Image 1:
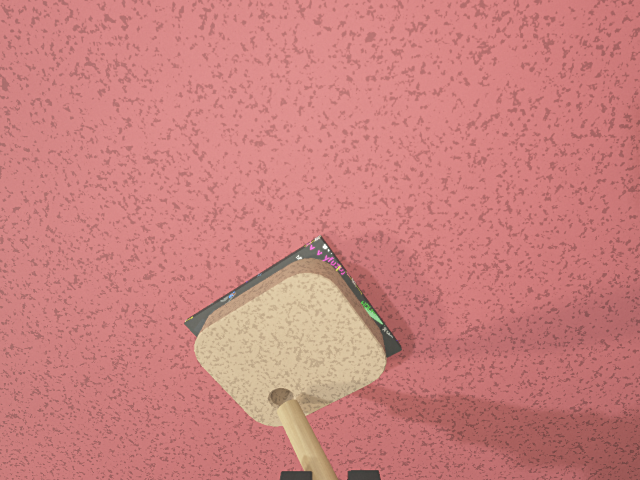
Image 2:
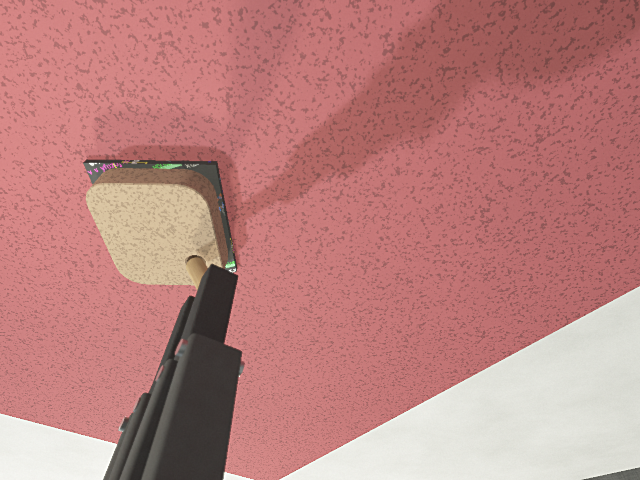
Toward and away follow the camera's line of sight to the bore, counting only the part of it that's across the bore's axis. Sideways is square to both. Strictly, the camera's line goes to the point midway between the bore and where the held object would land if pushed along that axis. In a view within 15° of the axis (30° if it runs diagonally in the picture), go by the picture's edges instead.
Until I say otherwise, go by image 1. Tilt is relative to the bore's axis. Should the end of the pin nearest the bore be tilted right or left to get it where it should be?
right
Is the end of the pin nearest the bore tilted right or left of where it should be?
left
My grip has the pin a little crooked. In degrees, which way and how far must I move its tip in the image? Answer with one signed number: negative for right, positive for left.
-33°
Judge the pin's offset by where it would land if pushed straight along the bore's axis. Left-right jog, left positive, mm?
2.5 mm
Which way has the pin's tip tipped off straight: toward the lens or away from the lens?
Toward the lens, by 13°.
